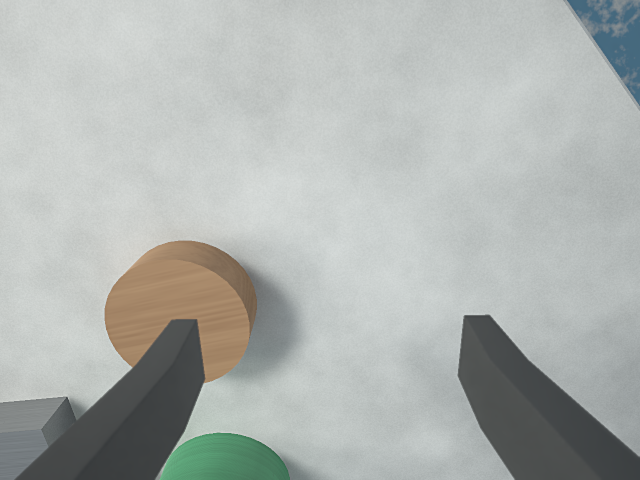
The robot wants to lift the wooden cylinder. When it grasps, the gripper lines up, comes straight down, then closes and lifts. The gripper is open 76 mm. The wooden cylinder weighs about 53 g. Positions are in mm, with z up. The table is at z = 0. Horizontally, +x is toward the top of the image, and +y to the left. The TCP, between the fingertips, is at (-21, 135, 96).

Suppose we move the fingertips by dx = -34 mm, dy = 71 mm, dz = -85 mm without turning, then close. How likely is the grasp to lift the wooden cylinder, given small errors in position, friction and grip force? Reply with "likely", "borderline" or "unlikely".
likely
